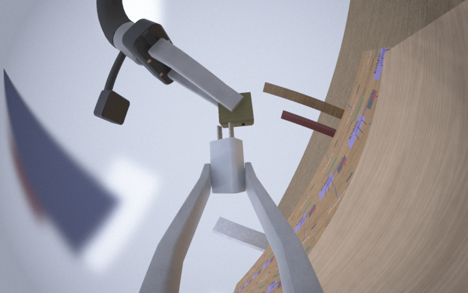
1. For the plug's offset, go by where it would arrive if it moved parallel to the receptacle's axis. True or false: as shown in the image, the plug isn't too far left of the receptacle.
False
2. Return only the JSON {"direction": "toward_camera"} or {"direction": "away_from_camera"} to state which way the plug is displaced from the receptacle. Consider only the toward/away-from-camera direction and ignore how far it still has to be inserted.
{"direction": "toward_camera"}
